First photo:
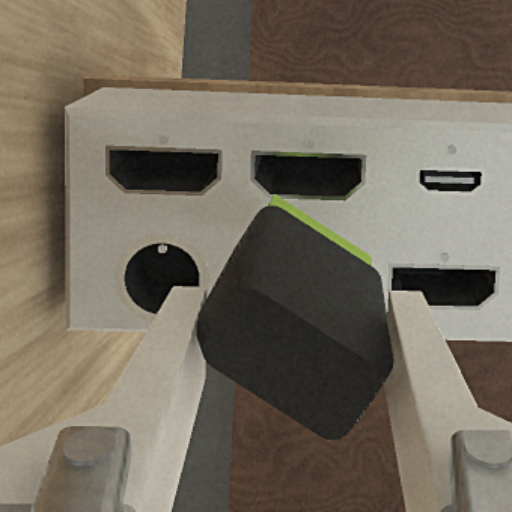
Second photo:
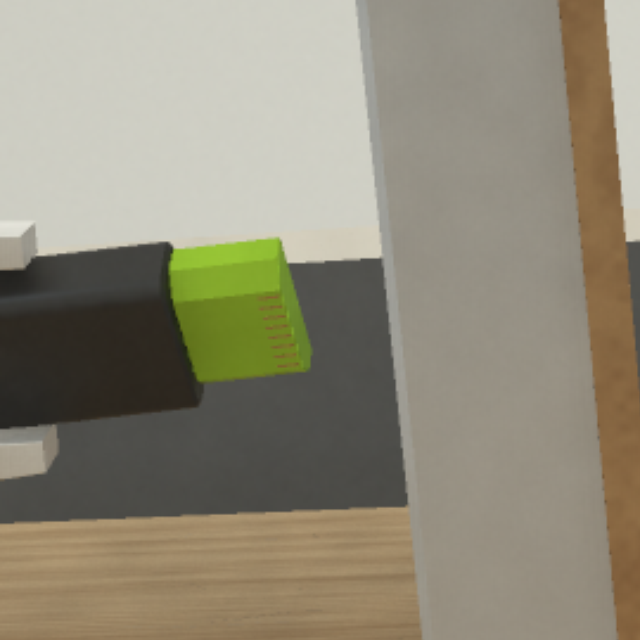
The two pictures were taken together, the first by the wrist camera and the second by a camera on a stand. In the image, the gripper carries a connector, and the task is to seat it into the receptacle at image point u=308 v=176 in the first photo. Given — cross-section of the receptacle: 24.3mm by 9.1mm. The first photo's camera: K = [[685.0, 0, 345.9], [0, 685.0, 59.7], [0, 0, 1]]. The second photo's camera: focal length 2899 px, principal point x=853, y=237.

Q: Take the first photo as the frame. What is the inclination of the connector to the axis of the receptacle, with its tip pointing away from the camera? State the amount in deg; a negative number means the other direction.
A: 6
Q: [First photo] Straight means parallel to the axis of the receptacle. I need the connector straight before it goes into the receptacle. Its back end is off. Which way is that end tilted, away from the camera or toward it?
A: Toward the camera.
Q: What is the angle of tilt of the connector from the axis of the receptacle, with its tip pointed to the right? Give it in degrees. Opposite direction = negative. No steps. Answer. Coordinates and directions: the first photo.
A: 2
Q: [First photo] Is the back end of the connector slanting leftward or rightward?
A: It slants leftward.
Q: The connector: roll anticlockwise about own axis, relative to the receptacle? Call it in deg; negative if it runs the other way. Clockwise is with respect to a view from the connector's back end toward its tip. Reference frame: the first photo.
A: -30
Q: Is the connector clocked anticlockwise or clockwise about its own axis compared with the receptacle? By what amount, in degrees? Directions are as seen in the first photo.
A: clockwise, 30°
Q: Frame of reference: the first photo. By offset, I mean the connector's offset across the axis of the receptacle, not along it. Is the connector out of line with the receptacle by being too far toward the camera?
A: No
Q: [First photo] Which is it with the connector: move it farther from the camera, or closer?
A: Move it closer to the camera, 9 mm.
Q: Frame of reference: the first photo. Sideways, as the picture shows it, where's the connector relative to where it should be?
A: Too far right
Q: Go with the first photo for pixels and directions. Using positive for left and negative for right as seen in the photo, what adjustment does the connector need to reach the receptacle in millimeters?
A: +2 mm
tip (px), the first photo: x=312, y=241
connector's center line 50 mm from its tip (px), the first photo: x=293, y=349
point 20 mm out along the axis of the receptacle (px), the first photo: x=305, y=205
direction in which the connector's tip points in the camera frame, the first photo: [0.00, -0.02, 1.00]
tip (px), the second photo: x=294, y=312
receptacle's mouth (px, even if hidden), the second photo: x=400, y=301
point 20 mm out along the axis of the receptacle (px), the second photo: x=273, y=313
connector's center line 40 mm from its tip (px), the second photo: x=39, y=341
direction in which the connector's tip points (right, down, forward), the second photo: [0.99, -0.12, 0.00]
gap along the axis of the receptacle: 16 mm
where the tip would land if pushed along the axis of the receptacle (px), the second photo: x=397, y=302
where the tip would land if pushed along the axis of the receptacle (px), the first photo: x=313, y=215
